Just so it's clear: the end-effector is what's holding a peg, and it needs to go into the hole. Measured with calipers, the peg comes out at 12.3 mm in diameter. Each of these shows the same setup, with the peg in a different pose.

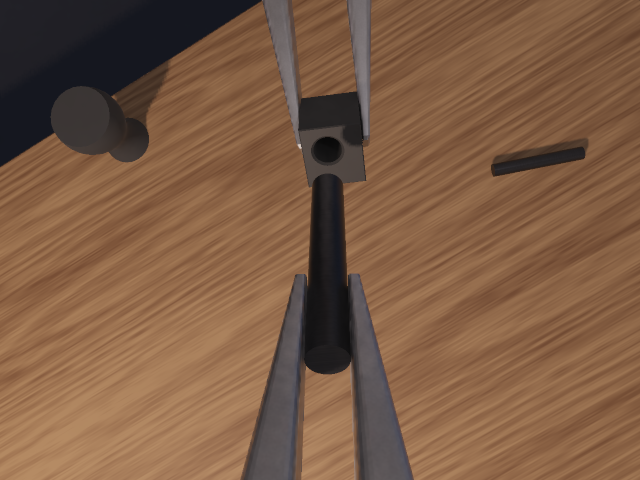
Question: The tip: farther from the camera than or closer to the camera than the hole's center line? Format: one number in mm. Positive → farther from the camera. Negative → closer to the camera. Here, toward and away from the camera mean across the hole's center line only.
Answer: 0
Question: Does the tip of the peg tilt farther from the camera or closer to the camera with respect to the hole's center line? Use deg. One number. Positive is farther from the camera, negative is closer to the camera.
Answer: 0
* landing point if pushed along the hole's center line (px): (327, 151)

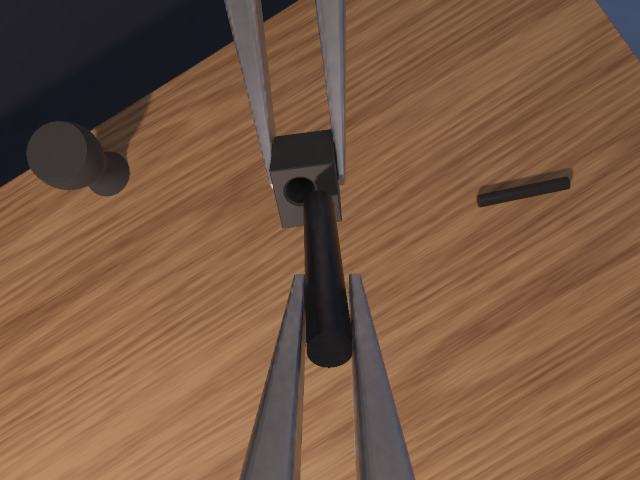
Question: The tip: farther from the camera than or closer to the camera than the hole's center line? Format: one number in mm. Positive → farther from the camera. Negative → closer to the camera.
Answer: -1
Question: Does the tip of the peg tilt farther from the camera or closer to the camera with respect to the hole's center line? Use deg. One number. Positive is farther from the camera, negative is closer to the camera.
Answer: 5
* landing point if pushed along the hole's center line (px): (318, 190)

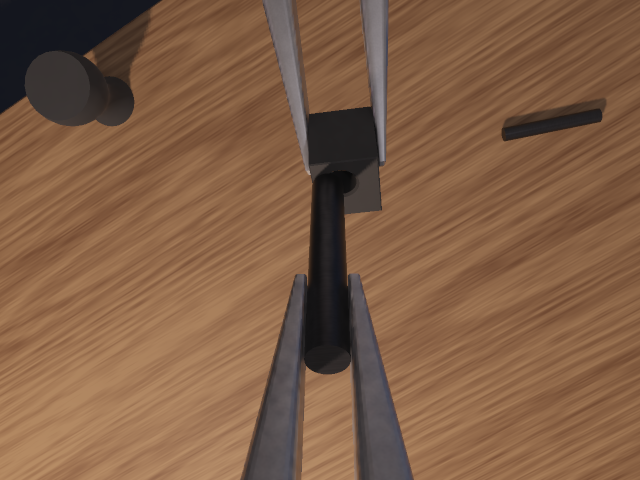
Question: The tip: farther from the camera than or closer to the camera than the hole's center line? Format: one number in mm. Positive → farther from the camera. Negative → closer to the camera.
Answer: -1
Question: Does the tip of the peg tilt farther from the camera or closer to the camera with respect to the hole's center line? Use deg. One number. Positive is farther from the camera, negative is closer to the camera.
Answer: 10
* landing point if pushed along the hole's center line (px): (327, 183)

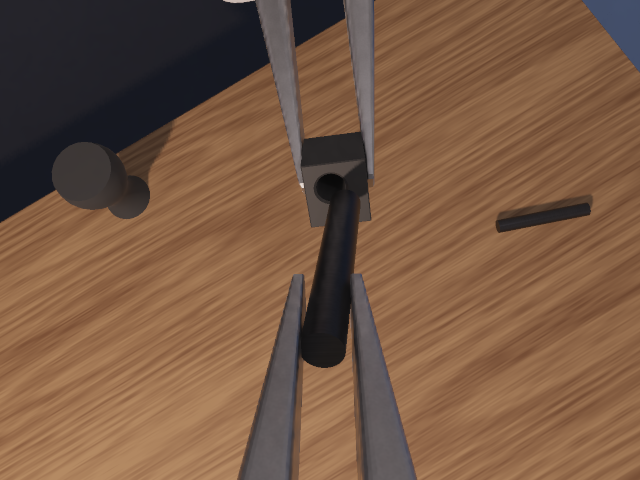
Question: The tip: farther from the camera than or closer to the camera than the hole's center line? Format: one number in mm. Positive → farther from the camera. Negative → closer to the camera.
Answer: 2
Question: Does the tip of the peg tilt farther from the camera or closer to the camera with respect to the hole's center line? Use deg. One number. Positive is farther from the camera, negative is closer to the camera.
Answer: 0
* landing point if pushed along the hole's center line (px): (344, 191)

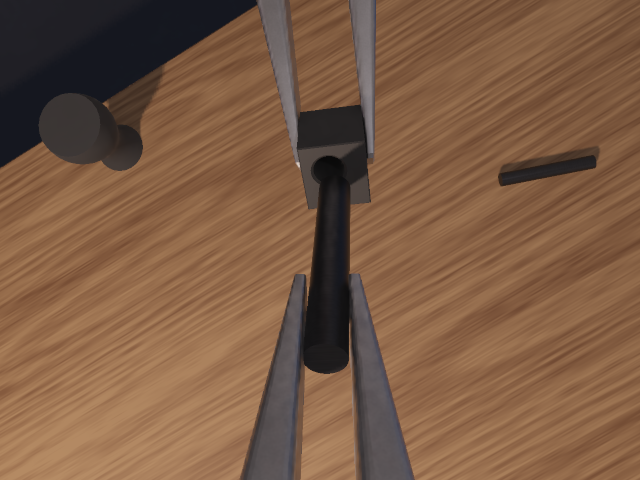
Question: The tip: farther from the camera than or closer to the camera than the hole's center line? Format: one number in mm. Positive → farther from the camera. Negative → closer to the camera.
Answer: 4
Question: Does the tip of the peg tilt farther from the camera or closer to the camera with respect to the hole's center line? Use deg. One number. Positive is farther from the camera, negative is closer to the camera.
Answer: 1
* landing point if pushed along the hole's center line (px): (334, 179)

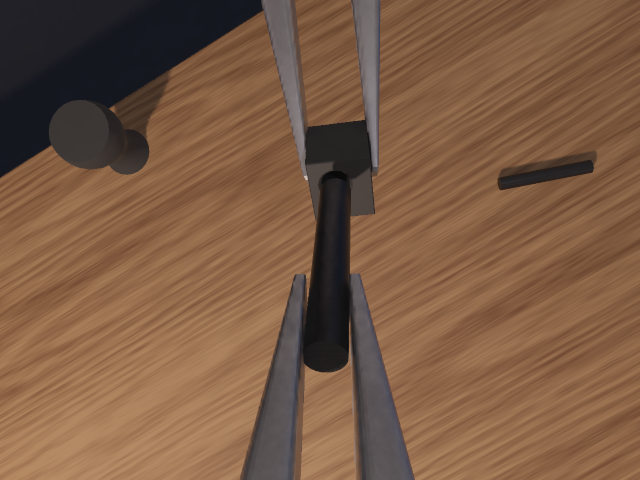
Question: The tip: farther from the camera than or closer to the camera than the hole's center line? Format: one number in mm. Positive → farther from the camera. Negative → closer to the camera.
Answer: -5
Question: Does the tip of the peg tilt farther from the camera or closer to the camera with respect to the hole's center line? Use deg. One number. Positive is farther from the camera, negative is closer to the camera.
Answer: 3
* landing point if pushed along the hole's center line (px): (335, 175)

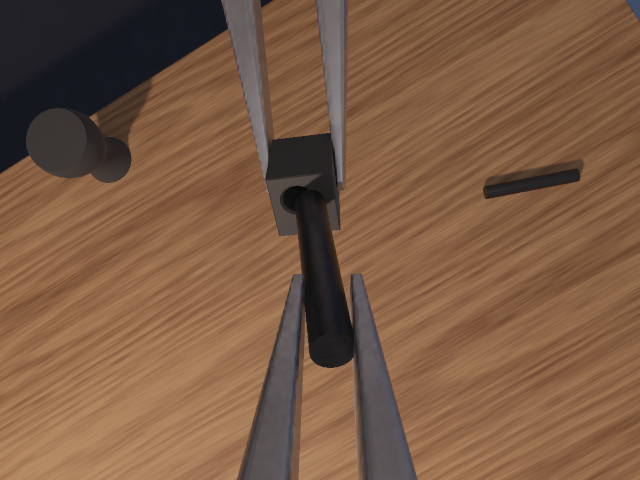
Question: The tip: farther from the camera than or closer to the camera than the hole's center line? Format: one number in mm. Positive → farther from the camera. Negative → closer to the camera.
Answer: -1
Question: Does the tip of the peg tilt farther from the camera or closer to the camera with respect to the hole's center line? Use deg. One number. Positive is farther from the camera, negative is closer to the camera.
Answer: 8
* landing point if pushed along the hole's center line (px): (310, 198)

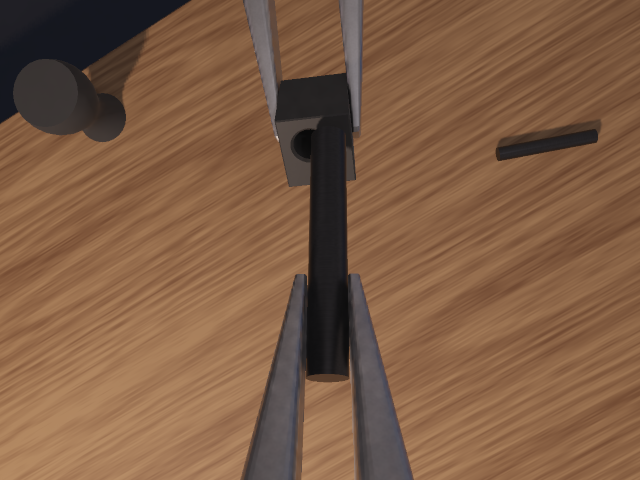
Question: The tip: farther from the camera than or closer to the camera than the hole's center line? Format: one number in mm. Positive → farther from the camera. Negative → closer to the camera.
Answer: -6
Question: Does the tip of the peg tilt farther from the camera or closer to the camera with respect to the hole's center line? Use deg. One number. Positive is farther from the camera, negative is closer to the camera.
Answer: -22
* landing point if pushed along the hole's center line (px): (328, 131)
